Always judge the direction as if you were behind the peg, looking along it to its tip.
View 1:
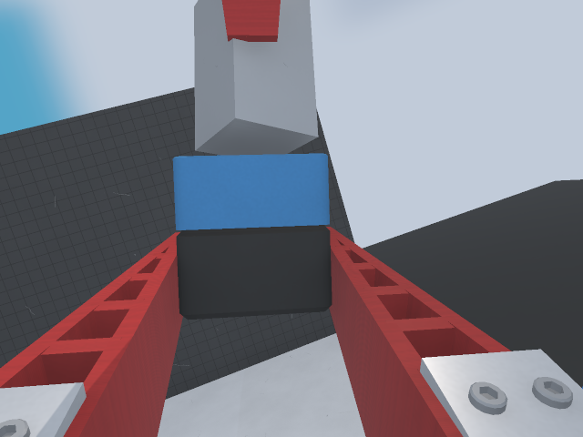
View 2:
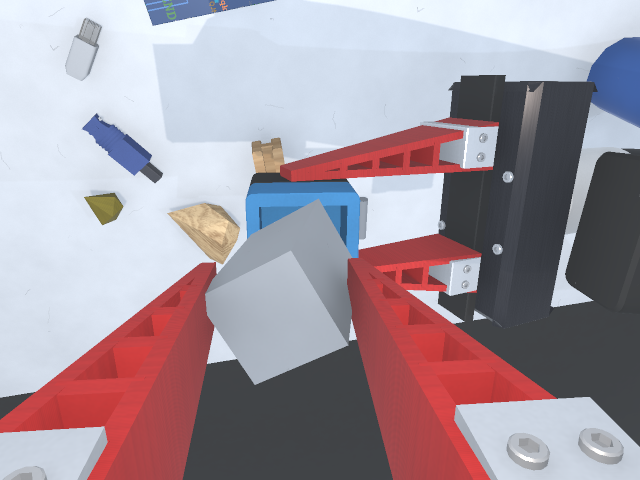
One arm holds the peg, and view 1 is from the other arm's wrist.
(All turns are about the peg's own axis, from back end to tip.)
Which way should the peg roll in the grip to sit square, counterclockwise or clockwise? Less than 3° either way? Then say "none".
Clockwise
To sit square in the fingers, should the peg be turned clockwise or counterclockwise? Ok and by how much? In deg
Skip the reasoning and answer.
Clockwise, 30°
